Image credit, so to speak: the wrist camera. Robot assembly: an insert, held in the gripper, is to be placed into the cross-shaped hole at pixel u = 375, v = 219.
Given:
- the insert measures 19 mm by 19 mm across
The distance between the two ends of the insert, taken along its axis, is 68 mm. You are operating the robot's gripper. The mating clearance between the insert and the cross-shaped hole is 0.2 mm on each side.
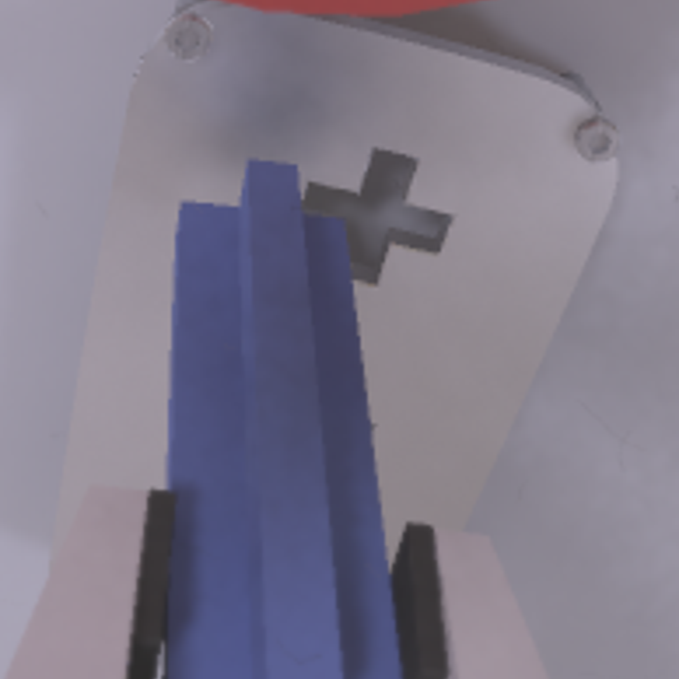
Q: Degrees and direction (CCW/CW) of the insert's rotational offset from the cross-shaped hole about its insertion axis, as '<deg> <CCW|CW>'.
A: 4 CCW
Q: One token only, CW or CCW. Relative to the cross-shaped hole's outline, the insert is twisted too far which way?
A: CCW
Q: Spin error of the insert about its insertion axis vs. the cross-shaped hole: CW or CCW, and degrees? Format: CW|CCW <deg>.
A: CCW 4
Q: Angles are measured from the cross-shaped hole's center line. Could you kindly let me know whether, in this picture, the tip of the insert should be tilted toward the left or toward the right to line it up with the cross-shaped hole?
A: The tip should be tilted toward the right.
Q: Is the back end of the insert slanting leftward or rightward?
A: It slants rightward.
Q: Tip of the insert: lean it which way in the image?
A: Right
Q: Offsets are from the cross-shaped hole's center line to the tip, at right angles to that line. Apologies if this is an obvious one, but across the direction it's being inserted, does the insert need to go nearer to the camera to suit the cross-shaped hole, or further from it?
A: further
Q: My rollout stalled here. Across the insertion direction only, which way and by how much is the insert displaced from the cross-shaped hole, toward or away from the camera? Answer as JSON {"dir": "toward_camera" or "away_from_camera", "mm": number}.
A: {"dir": "toward_camera", "mm": 7.2}
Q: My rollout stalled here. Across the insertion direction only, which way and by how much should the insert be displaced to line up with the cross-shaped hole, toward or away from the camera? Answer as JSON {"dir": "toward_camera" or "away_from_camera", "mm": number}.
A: {"dir": "away_from_camera", "mm": 7.2}
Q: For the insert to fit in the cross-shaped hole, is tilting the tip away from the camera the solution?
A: Yes
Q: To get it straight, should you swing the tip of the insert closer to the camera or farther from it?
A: farther
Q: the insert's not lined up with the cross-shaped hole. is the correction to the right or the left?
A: to the right
